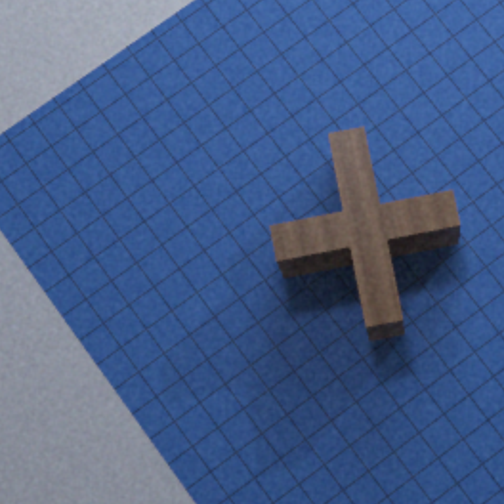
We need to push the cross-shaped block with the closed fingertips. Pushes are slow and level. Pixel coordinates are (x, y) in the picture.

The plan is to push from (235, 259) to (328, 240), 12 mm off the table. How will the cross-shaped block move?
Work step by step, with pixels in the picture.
In the picture, it goes mostly right.
The center of mass is at (366, 235).
The push's line passes through the center of mass.
Pushing right, through the center of mass, slides it with almost no turn.
Answer: It slides along with almost no turn.
